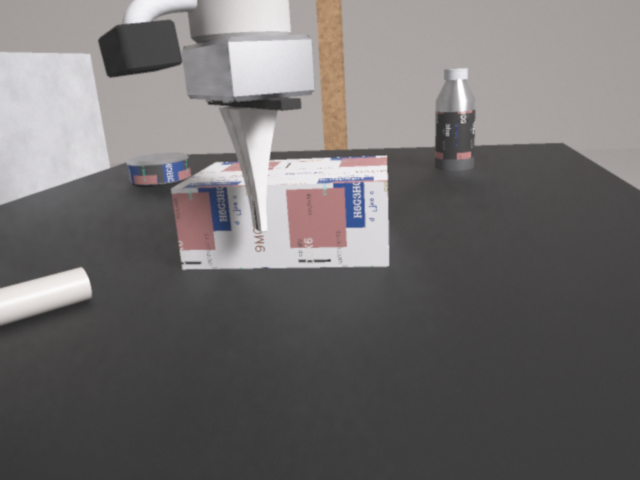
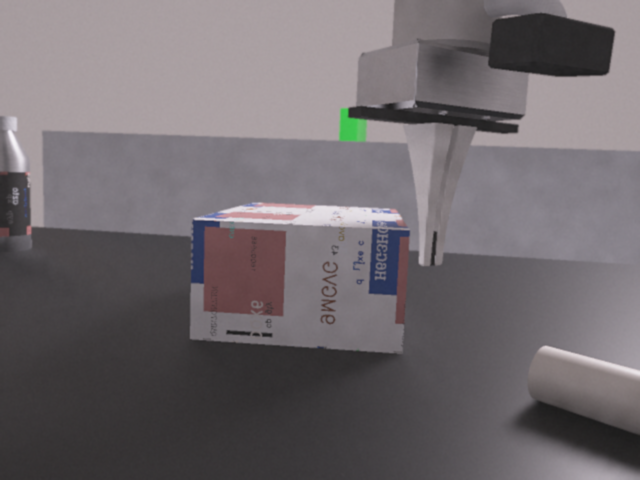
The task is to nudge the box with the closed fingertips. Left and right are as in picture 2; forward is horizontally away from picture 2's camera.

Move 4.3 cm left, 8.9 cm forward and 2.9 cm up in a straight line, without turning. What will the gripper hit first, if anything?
The box
